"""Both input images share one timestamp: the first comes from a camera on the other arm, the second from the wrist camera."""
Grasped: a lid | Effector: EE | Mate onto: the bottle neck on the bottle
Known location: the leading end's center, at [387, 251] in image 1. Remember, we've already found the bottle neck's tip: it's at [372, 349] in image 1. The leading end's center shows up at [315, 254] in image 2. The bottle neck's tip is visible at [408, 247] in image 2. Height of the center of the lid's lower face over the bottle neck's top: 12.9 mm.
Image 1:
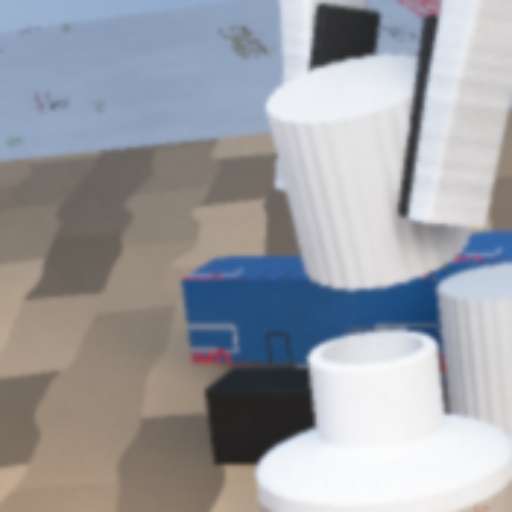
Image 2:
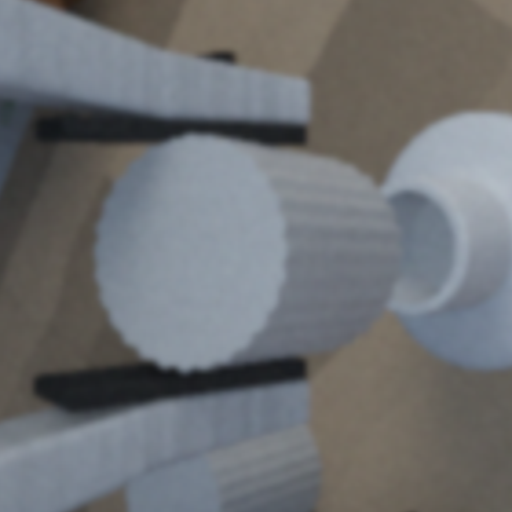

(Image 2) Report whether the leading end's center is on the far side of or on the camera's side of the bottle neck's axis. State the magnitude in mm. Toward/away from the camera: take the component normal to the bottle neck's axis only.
Far side, 4 mm
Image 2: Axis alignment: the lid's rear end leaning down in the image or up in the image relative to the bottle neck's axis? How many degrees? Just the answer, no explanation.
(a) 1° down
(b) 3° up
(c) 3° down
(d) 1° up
b
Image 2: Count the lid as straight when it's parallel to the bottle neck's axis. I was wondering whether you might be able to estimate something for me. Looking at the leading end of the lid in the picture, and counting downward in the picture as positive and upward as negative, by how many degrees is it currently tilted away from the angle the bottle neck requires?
+3°
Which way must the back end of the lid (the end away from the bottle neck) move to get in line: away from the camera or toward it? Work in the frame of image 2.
Away from the camera
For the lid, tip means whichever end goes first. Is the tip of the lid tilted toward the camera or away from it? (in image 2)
away
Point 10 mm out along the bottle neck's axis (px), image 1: [364, 279]
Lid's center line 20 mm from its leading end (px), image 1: [356, 117]
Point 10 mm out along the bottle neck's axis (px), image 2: [359, 251]
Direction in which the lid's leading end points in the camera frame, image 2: [0.38, 0.08, 0.92]
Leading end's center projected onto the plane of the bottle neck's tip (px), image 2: [381, 248]
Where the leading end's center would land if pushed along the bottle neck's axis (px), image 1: [396, 341]
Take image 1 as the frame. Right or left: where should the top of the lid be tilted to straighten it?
right
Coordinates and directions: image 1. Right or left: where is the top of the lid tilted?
left
